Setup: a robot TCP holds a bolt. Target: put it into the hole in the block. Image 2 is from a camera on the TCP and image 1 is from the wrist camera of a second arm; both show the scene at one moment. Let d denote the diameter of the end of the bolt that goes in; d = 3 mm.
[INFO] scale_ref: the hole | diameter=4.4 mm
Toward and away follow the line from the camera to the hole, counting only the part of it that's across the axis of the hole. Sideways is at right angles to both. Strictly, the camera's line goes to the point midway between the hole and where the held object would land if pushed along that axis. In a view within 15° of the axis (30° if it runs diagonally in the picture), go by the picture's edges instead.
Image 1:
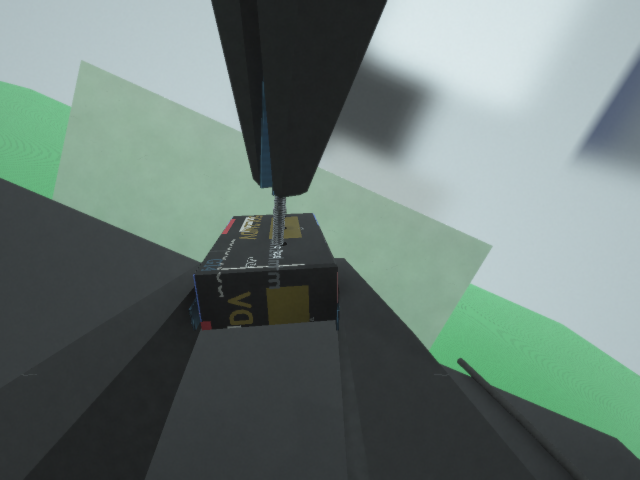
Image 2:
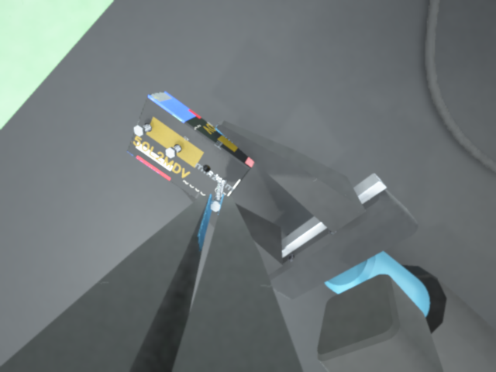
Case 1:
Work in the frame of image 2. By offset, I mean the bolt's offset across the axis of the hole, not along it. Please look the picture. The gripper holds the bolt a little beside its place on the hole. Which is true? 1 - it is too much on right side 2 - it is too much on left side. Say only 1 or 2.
1

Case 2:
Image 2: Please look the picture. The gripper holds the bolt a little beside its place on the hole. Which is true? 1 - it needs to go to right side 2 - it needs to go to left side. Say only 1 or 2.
2

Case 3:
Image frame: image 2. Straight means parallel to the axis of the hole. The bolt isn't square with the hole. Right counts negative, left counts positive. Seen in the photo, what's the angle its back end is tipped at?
-9.4°
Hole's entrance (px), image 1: (280, 243)
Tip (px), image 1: (277, 243)
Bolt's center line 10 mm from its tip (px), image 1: (279, 207)
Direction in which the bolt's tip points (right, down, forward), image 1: [-0.11, 0.88, 0.46]
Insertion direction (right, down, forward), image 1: [0.02, 0.95, 0.31]
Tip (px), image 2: (221, 184)
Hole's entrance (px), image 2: (206, 168)
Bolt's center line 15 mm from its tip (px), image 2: (217, 200)
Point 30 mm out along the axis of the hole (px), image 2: (178, 198)
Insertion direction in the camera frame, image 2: [0.22, -0.46, 0.86]
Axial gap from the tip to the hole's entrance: 3.7 mm
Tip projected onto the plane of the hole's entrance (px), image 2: (223, 181)
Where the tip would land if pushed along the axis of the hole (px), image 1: (278, 256)
